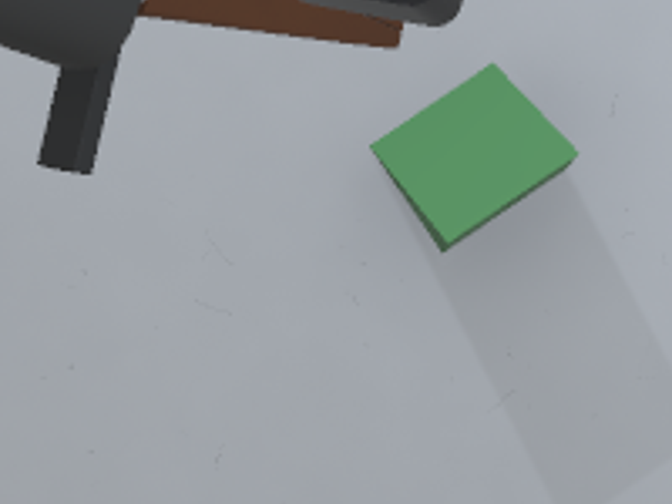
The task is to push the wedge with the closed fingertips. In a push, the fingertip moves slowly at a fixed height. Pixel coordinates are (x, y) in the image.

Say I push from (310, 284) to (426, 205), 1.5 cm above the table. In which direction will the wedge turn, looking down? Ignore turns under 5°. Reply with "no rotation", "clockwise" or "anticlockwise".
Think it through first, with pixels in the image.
In the image, it goes mostly right.
The center of mass is at (480, 168).
The push's line passes through the center of mass.
Pushing right, through the center of mass, slides it with almost no turn.
Answer: no rotation
